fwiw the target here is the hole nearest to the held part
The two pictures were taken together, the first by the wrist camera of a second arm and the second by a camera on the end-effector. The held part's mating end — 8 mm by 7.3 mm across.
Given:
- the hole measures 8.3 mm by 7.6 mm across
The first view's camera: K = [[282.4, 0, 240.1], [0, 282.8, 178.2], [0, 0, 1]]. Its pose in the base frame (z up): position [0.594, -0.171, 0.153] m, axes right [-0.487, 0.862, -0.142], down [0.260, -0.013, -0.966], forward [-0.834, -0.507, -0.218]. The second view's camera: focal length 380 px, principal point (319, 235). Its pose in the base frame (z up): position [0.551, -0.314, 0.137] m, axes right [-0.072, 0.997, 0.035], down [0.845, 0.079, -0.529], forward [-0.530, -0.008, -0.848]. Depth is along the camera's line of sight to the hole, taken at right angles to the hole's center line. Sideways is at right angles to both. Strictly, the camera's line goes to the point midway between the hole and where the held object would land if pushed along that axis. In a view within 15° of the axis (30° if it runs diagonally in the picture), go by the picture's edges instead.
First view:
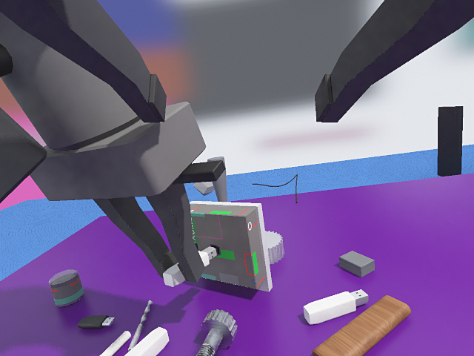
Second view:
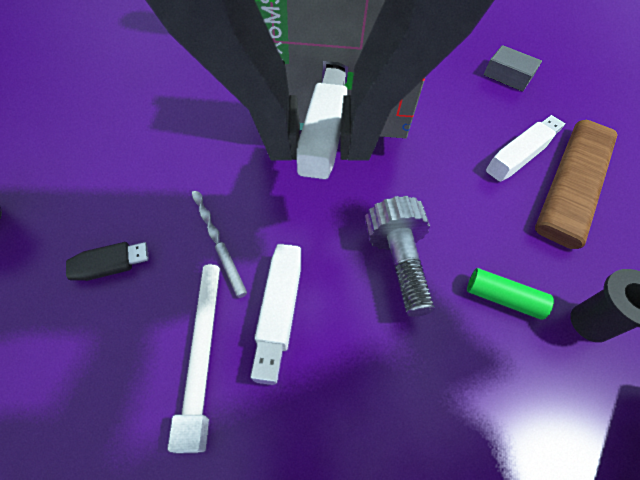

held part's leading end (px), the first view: (213, 251)
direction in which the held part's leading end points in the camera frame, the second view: [0.17, -0.80, 0.57]
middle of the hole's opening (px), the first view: (215, 250)
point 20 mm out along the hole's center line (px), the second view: (331, 107)
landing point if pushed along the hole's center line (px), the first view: (216, 249)
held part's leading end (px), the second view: (335, 78)
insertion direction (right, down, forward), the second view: [0.08, -0.84, 0.53]
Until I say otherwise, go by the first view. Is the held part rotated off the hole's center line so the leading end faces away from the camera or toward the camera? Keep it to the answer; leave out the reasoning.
toward
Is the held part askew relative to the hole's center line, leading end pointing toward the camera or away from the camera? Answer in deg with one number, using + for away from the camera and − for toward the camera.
-2.4
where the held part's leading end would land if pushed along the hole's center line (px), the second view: (336, 71)
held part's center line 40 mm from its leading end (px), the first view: (177, 273)
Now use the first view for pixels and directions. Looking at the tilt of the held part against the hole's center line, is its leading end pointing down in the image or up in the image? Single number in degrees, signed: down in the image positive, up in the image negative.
+5.6
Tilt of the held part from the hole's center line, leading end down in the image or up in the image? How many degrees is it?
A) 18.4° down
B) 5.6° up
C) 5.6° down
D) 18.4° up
C
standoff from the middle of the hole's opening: 4 mm
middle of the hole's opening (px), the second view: (335, 74)
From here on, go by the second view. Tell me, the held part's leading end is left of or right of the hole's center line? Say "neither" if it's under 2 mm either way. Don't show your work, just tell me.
neither
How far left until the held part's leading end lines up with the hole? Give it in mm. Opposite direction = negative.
0
